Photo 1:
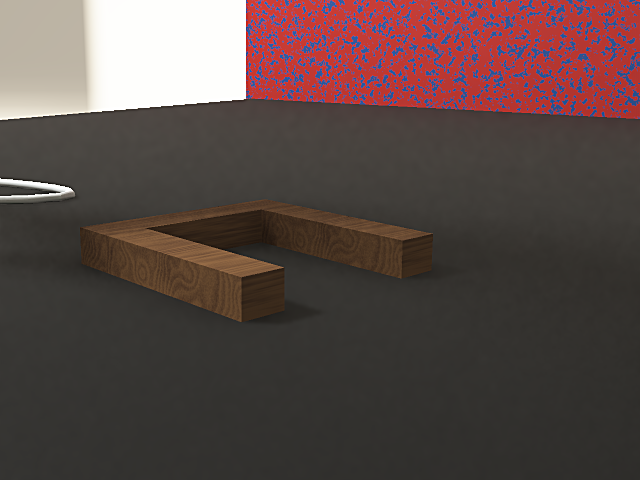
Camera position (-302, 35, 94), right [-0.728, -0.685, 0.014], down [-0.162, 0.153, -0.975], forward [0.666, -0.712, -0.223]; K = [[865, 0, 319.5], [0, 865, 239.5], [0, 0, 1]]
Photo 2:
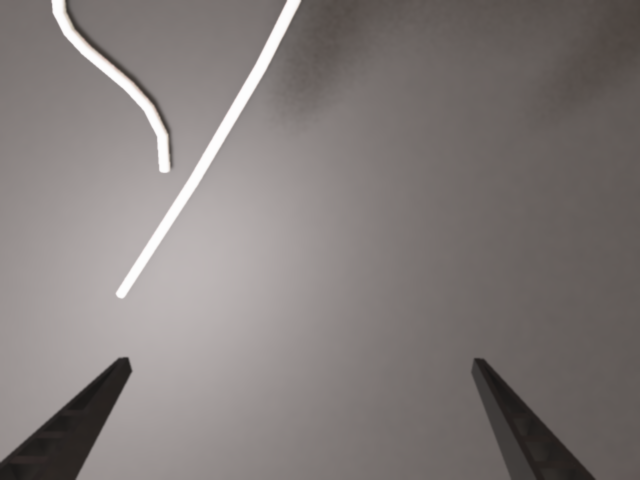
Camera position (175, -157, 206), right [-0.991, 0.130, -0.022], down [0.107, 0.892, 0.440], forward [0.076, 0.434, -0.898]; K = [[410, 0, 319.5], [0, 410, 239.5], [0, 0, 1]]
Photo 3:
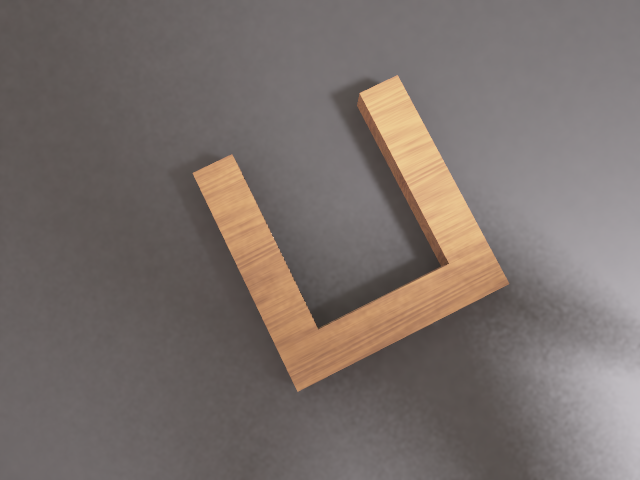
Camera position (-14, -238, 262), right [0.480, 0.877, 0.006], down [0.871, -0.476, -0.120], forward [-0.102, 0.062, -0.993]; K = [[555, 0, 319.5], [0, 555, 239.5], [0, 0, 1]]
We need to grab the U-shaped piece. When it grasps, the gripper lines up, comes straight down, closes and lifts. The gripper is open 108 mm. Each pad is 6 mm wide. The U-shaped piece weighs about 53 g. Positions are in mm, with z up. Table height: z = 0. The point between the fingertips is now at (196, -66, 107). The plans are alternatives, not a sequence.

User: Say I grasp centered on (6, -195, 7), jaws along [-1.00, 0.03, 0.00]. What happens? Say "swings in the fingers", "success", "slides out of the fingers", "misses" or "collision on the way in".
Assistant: success

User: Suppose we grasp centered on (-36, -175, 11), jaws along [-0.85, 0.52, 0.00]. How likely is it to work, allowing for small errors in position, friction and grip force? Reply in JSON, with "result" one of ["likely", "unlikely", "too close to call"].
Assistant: {"result": "unlikely"}

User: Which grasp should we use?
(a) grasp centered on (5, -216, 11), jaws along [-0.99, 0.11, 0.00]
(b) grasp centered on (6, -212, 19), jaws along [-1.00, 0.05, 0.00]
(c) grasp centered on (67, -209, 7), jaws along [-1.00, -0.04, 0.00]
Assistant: (a)

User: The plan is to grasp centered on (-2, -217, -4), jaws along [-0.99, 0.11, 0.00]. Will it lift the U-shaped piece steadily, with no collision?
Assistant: No

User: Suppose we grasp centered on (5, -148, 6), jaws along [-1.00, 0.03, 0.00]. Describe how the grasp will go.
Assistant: The fingers miss it, and close on air.

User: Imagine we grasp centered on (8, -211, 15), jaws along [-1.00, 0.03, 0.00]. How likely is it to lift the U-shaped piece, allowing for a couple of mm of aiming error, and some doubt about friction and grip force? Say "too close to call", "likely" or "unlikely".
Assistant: too close to call
